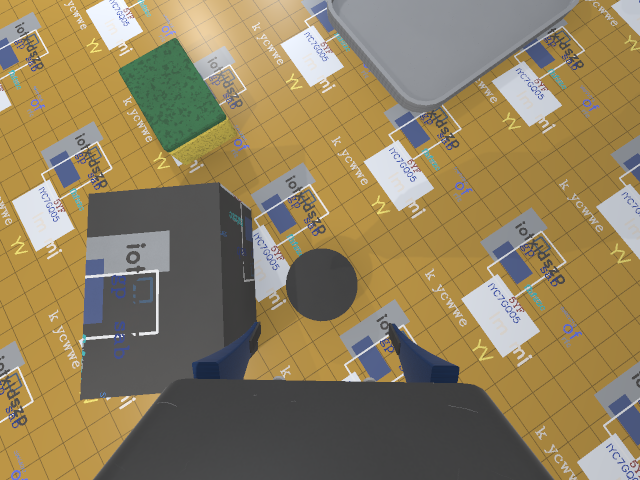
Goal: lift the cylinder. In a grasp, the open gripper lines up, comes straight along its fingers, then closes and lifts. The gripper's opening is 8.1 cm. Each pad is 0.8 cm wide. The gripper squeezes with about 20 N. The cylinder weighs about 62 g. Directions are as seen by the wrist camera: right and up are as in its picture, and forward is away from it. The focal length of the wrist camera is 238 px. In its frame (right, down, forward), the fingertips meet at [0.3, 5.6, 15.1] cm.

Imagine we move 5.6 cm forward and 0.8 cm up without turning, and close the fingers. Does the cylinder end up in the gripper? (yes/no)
no

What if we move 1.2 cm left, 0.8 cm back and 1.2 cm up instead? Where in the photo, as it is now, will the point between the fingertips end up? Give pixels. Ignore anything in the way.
[303, 313]

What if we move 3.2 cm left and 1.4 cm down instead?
[274, 350]

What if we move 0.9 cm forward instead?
[324, 322]

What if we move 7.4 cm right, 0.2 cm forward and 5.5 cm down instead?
[440, 412]
